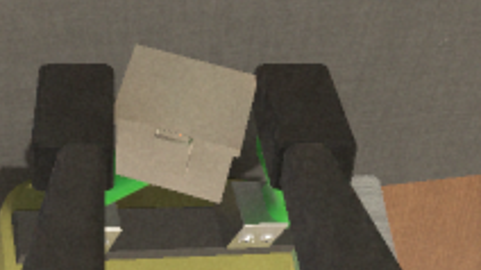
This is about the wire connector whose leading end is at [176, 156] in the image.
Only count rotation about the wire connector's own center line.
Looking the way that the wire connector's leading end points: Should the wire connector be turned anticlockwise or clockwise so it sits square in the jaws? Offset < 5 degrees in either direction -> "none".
anticlockwise

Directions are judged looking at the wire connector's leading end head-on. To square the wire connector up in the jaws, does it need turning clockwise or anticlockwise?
clockwise
